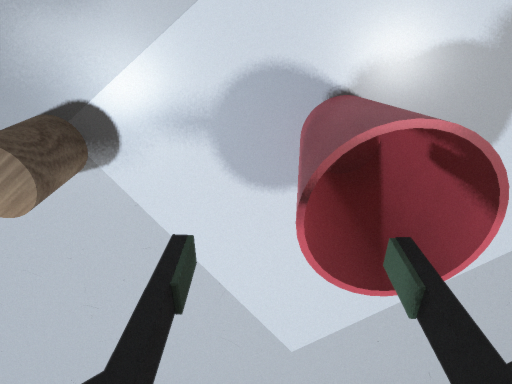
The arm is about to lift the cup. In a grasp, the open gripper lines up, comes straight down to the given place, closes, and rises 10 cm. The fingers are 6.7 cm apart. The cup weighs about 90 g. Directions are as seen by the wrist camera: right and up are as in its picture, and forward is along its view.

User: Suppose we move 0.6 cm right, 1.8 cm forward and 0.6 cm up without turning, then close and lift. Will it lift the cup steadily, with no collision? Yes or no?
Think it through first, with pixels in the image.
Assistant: Open fingertips: (218, 225) and (382, 227)
Their height above the table: 12.0 cm
Way in: clear.
Between the pads: nothing. They close 0.7 cm short of it.
Answer: No

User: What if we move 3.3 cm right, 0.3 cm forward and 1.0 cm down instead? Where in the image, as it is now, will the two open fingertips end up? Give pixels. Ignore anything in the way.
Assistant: (288, 275) and (474, 278)

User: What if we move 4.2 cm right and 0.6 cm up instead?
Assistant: (314, 232) and (506, 234)
